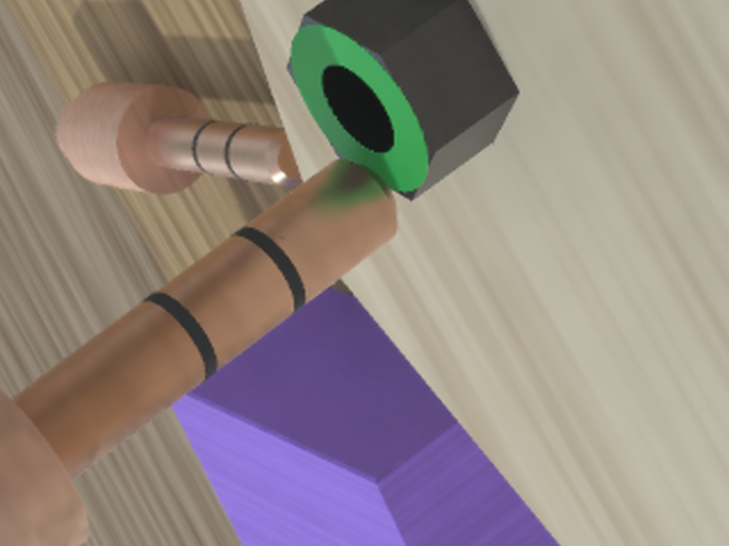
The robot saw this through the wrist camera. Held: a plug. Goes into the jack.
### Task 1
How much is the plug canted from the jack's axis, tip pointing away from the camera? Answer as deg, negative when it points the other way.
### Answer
3
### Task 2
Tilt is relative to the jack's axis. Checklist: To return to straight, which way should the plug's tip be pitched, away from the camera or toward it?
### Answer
The tip should be pitched 3° toward the camera.
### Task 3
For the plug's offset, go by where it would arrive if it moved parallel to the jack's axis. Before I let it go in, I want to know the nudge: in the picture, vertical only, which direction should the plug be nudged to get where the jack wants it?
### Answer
Up
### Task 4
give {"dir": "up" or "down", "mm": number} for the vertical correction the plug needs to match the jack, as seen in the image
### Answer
{"dir": "up", "mm": 4.9}
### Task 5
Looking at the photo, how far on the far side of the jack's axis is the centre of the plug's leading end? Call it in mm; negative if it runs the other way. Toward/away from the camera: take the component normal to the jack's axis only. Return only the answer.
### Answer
5.2
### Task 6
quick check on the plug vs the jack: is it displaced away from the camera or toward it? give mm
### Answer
away from the camera, 5.2 mm
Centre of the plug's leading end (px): (372, 192)
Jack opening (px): (358, 108)
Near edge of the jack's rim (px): (376, 94)
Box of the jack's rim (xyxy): [322, 64, 394, 152]
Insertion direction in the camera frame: [0.81, -0.55, 0.23]
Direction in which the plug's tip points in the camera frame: [0.79, -0.55, 0.27]
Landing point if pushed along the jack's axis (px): (375, 190)
